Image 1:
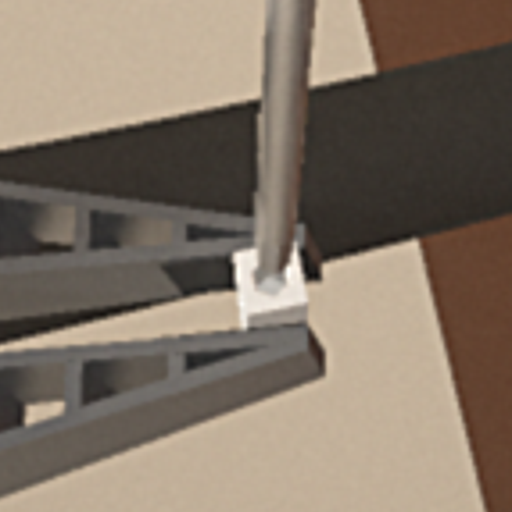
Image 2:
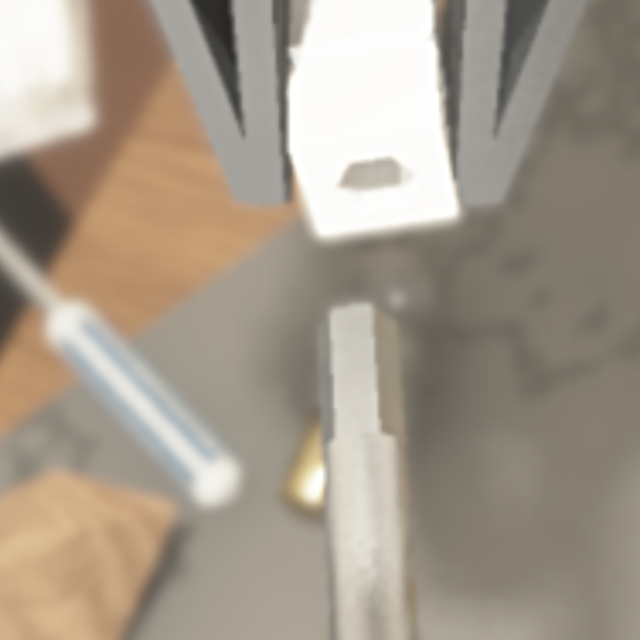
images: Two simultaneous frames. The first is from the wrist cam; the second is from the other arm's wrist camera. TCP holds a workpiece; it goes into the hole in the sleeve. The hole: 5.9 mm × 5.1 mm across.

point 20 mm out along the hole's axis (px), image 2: (389, 428)
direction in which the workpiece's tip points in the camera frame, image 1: [-0.05, 0.61, 0.79]
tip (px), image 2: (356, 321)
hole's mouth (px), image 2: (376, 184)
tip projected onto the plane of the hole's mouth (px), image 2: (350, 190)
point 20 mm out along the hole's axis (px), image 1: (268, 220)
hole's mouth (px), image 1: (270, 277)
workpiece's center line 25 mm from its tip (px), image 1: (278, 178)
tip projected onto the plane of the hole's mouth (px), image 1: (274, 288)
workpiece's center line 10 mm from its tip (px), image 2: (363, 452)
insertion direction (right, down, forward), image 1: [-0.01, 0.60, 0.80]
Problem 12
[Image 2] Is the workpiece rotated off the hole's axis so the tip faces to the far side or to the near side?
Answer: near side
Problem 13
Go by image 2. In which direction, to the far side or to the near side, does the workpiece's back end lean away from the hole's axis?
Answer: far side
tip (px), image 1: (273, 258)
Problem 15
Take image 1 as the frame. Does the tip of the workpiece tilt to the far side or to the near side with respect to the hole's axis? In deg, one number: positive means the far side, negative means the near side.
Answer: -1
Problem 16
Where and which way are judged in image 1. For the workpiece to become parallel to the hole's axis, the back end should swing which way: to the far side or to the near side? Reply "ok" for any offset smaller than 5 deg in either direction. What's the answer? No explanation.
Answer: ok
